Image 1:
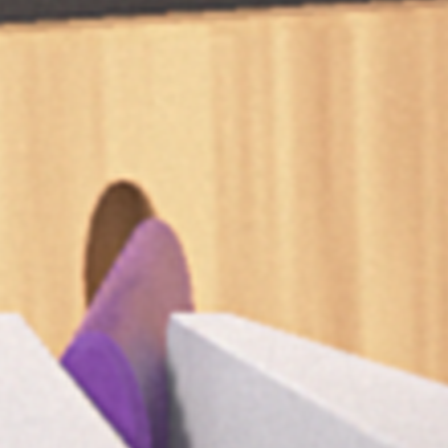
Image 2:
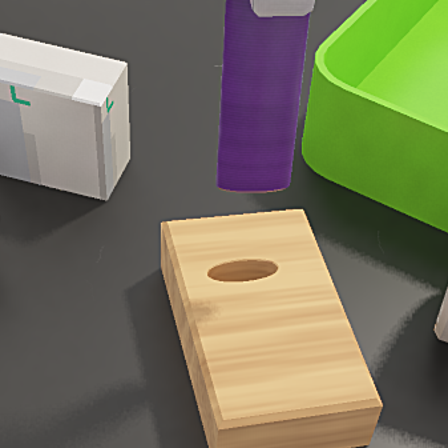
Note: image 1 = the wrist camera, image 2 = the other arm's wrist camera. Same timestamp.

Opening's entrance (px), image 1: (127, 284)
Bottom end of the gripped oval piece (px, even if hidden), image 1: (153, 329)
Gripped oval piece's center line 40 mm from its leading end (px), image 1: (118, 425)
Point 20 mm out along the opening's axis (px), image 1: (153, 322)
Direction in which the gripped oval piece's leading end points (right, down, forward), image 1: [0.18, -0.15, 0.97]
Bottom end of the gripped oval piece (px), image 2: (252, 187)
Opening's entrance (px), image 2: (242, 270)
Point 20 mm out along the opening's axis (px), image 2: (249, 209)
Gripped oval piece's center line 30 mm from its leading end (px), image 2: (264, 58)
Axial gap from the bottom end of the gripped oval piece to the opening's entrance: 26.0 mm
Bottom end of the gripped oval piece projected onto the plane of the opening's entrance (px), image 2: (244, 268)
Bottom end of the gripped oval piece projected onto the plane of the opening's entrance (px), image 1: (119, 278)
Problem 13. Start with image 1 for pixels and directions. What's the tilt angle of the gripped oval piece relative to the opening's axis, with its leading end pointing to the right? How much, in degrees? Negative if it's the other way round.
+10
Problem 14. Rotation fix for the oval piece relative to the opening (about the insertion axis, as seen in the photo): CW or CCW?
CCW
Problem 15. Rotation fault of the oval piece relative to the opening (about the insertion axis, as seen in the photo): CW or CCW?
CW
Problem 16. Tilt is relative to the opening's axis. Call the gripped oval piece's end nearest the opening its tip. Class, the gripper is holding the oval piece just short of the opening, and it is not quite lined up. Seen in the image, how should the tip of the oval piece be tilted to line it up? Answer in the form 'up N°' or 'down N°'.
up 2°
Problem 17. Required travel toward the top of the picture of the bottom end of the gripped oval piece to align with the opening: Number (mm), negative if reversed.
-0.5
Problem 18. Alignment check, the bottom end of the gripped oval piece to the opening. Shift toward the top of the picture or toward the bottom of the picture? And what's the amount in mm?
Down, 0.5 mm
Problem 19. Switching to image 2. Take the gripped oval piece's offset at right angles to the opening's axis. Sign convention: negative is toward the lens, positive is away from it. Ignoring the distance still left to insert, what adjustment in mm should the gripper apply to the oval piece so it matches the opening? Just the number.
-0.9
